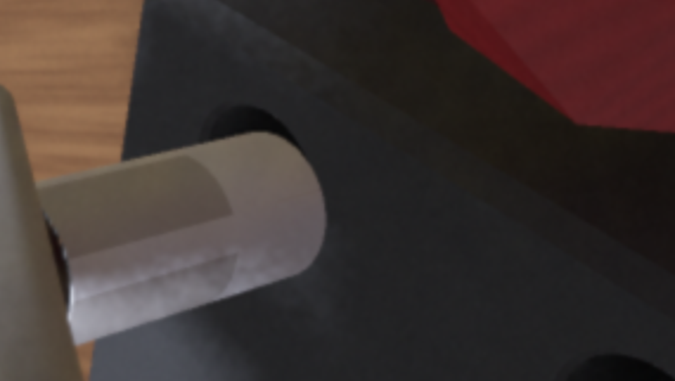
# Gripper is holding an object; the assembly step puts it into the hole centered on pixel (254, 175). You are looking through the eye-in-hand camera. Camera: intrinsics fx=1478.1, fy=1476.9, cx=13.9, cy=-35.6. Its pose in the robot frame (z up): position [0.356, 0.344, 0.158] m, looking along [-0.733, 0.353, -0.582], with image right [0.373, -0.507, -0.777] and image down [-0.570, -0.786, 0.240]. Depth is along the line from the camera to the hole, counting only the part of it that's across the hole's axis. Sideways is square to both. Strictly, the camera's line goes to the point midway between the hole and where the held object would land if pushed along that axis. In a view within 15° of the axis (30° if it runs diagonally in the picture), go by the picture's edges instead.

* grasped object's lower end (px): (271, 203)
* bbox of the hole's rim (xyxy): [203, 107, 309, 243]
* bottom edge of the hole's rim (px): (287, 240)
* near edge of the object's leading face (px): (319, 182)
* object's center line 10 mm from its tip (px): (172, 230)
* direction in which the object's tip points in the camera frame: [0.78, -0.08, 0.62]
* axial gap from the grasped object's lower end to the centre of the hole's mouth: 1.08 cm
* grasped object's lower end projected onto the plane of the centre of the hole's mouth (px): (367, 156)
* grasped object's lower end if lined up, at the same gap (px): (161, 219)

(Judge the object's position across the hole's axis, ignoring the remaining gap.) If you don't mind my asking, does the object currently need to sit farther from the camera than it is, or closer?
farther

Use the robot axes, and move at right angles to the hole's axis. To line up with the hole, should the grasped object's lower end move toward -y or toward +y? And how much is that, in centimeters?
0.49 cm +y

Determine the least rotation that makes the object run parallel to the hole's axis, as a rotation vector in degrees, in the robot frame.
[6, -7, 0]

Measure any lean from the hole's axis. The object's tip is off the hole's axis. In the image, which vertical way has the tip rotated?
Down

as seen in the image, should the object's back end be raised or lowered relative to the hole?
it should be lowered.

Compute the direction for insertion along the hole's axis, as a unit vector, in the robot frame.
[0.00, 0.00, -1.00]

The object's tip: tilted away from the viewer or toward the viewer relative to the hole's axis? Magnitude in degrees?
6 degrees away
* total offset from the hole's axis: 1.28 cm
